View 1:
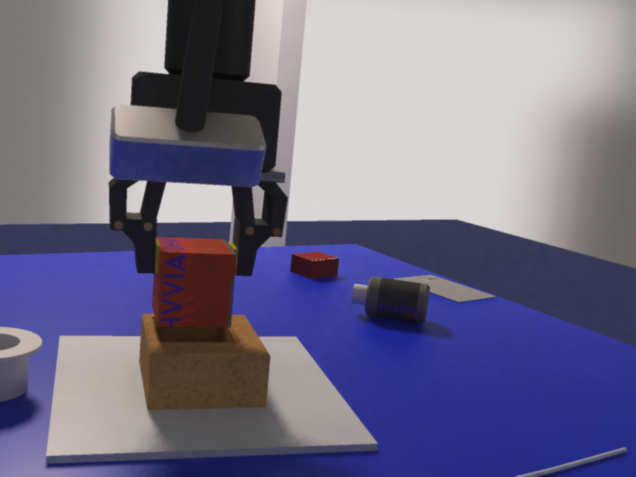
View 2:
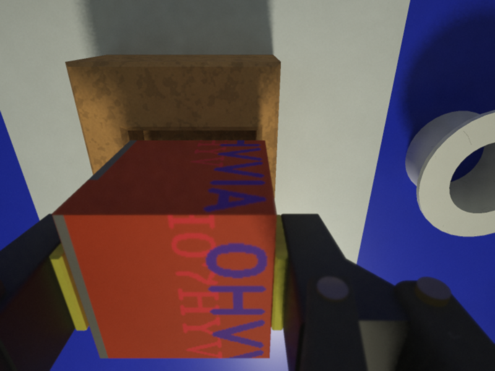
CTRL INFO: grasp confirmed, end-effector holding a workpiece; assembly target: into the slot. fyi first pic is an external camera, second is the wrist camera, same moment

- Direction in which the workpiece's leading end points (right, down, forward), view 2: [0.00, -0.45, 0.89]
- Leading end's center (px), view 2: (202, 199)
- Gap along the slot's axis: 7.8 mm
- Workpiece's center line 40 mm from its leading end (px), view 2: (177, 292)
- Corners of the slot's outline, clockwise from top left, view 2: (125, 131), (256, 131), (255, 238), (145, 238)

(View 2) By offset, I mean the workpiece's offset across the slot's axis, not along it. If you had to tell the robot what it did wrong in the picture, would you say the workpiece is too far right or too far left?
I'd say it's too far right.

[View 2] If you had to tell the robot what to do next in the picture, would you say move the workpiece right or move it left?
I'd say move it left.

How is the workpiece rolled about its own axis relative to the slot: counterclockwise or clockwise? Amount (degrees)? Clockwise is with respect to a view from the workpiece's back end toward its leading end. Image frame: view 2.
0°

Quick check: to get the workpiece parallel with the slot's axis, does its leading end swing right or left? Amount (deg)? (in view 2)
0°
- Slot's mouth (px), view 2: (196, 190)
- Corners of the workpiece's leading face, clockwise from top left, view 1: (151, 305), (219, 306), (230, 327), (157, 327)
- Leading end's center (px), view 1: (190, 316)
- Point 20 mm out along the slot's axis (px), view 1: (197, 295)
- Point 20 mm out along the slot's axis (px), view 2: (186, 221)
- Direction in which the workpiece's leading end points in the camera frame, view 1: [-0.10, 0.98, 0.19]
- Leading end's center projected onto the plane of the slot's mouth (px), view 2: (205, 188)
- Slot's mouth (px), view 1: (194, 329)
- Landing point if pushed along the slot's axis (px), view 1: (189, 329)

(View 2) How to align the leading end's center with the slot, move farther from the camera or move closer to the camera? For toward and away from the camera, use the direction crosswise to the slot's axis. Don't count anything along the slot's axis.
Farther

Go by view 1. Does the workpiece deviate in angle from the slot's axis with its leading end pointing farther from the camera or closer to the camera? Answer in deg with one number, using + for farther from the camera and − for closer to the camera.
0
